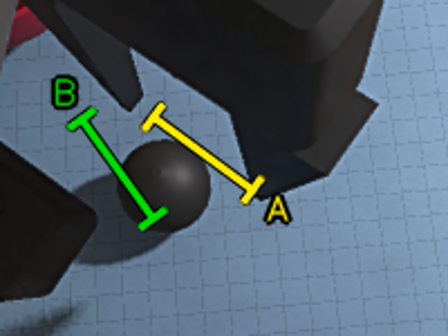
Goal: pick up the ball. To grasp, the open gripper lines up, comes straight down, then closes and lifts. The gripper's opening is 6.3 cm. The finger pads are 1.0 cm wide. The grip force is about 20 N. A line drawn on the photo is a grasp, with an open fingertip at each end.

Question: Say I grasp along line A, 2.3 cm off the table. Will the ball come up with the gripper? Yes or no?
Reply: No
